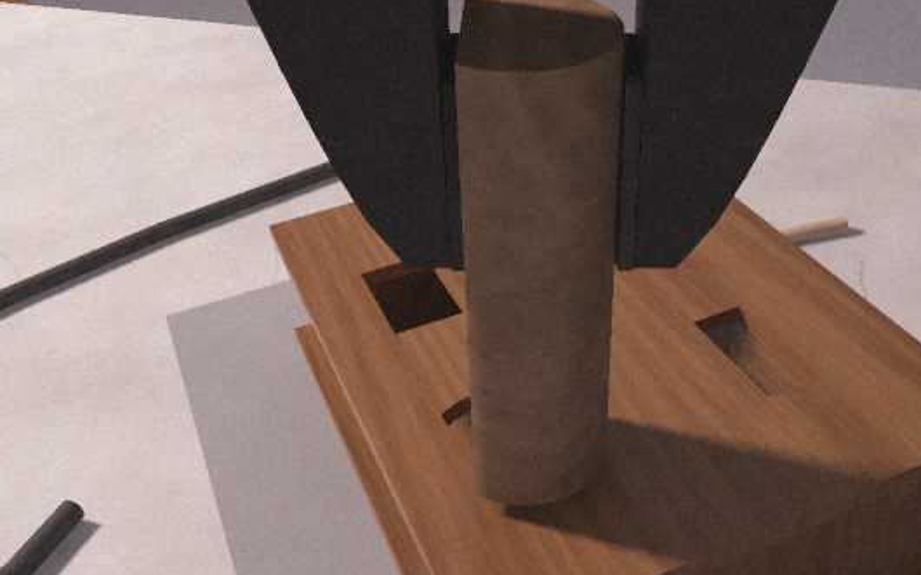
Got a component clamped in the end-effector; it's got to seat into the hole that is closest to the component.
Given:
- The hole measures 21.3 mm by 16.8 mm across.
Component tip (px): [524, 443]
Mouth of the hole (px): [506, 438]
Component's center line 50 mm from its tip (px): [520, 89]
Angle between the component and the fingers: 0°
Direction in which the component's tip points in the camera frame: [0.00, 0.83, 0.56]
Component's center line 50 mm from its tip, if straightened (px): [482, 84]
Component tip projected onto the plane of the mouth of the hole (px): [526, 456]
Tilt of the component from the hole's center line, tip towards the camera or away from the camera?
Away
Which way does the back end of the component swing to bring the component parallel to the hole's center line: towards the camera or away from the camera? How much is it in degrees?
Away, 2°
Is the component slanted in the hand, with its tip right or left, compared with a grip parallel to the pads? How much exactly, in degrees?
0°
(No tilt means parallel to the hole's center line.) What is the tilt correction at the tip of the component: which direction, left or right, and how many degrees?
Right, 4°
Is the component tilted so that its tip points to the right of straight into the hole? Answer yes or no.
no
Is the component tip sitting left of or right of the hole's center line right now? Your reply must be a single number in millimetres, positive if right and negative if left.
+2.2
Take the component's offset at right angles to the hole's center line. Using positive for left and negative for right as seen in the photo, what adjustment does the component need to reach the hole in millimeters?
+2.2 mm
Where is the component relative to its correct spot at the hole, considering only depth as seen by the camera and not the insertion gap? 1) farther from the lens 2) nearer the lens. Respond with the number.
2
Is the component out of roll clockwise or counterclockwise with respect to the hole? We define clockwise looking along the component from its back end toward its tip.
Clockwise
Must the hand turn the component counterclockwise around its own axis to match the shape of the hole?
Yes
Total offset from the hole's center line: 4.6 mm
